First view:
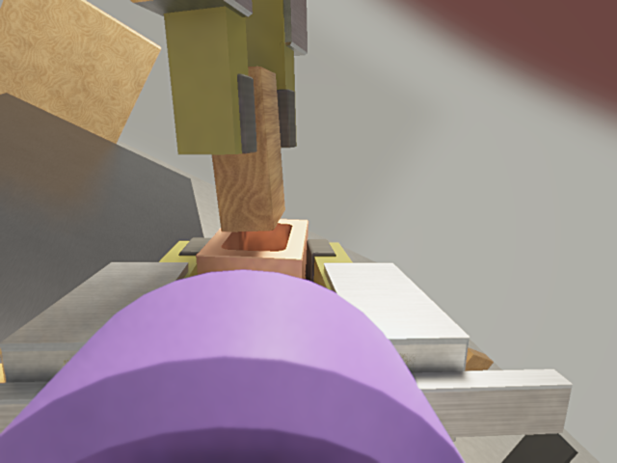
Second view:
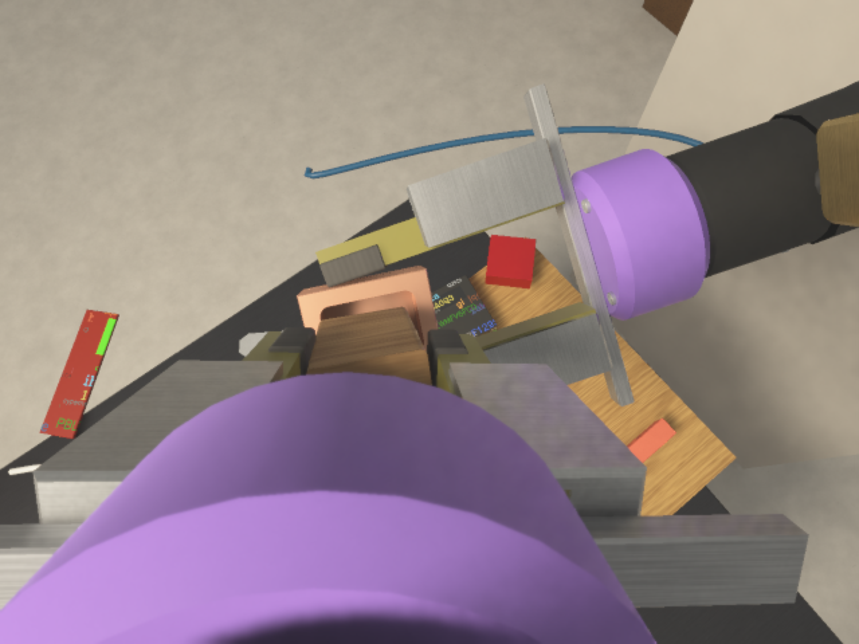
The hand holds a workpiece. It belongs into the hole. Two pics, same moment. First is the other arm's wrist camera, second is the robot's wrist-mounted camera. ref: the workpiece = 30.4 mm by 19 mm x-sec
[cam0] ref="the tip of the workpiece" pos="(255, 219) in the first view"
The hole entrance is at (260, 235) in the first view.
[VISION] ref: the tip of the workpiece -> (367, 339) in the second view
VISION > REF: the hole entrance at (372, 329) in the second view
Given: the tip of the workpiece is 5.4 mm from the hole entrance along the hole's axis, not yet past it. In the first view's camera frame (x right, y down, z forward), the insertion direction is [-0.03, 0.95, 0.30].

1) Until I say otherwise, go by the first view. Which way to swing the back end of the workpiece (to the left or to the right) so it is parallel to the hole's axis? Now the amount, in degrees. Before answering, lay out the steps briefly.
Leading end at (255, 219)
20 mm back along its center line: (250, 167)
If it were straight, that would be at (255, 167)
The difference has a component of 4.4 px to the left
At about 2.74 px/mm, that's 4.4 / 2.74 = 1.6 mm
Its back end leans asin(1.6 / 20) = 5° that way, so its leading end points to the right
So: 5 degrees right

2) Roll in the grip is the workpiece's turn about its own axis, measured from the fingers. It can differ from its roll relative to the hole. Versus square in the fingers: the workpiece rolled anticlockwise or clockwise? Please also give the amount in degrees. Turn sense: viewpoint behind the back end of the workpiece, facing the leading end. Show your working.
Across its leading end, its midline runs from (231, 220) to (280, 218)
Square in the fingers, that would run from (233, 218) to (279, 220)
So it's rolled about 10° anticlockwise
So: 10 degrees anticlockwise

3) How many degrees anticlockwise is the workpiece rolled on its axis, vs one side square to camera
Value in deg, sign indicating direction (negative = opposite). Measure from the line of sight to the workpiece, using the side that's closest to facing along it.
-14

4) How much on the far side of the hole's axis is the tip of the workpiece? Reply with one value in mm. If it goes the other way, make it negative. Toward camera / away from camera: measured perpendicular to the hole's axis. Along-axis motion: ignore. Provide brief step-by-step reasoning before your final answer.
Leading end at (255, 219), hole at (260, 235)
Gap along the axis ≈ 5.4 mm
Pushed straight in, it lands at (255, 232)
Its miss has a component of 2.3 px further from the camera
Scale that way ≈ 0.81 px/mm
Offset = 2.3 / 0.81 = 2.8 mm
So: 2.8

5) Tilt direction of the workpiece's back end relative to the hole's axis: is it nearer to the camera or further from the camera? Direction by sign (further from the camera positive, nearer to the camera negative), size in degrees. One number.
1
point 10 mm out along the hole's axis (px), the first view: (259, 209)
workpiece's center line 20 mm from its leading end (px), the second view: (368, 356)
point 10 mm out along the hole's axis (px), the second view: (373, 334)
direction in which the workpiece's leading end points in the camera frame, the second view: [-0.14, -0.23, 0.96]
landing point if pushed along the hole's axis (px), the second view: (366, 336)
